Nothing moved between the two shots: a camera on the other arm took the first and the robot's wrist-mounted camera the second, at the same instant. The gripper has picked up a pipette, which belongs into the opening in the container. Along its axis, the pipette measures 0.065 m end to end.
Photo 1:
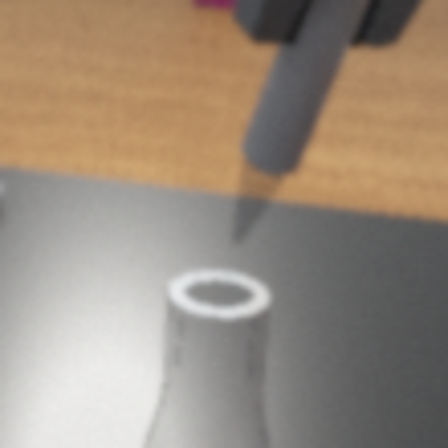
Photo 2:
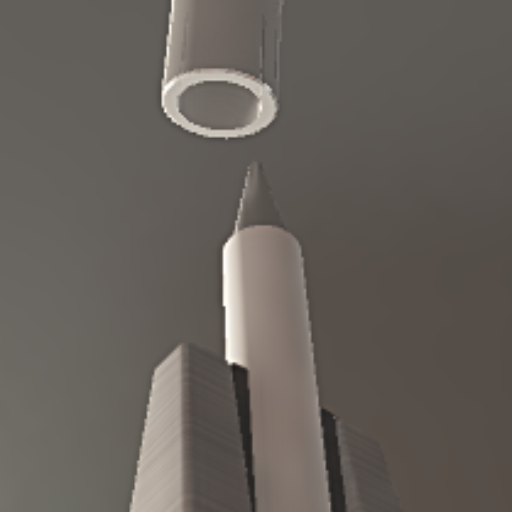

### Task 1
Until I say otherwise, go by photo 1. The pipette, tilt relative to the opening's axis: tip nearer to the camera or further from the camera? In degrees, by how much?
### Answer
further, 11 deg
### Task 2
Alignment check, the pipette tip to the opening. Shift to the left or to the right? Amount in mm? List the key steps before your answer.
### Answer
Tip at (235, 241), opening at (219, 293)
Gap along the axis ≈ 12.9 mm
Pushed straight in, it lands at (229, 312)
Its miss has a component of 12.1 px to the right
Scale that way ≈ 5.87 px/mm
Offset = 12.1 / 5.87 = 2.1 mm
=> left, 2.1 mm
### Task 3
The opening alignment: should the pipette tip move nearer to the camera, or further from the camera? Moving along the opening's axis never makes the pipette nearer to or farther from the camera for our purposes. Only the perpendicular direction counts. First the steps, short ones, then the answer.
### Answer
Photo 1: tip at (235, 241), opening at (219, 293)
Photo 2: tip at (255, 165), opening at (219, 105)
Let g be the gap along the axis, d the offset away from photo 1's camera, and s the offset to the right in photo 1
s ≈ 2.1 mm
In photo 1 it looks 8.7 mm out along the axis: 0.91 g + 0.42 d = 8.7
In photo 2 it looks 5.7 mm across the axis (right is positive): -0.91 d - 0.42 s = 5.7
Solving: g = 12.9 mm, d = -7.2 mm
=> further
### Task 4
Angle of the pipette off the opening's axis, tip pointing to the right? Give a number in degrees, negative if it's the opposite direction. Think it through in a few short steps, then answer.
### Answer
Tip at (235, 241)
30 mm back along its center line: (295, 92)
If it were straight, that would be at (250, 68)
The difference has a component of 46.6 px to the right
At about 6.34 px/mm, that's 46.6 / 6.34 = 7.4 mm
Its back end leans asin(7.4 / 30) = 14° that way, so its tip points to the left
=> -14
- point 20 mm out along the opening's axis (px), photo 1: (227, 185)
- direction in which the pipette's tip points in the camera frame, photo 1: [-0.32, 0.82, 0.48]
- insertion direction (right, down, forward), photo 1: [-0.09, 0.94, 0.32]
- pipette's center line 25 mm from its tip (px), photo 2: (265, 299)
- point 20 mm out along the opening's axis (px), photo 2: (210, 224)
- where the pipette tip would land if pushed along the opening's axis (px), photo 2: (258, 89)
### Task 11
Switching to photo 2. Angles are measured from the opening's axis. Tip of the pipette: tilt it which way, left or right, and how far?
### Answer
4° to the right
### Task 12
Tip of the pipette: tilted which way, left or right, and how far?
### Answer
4° to the left
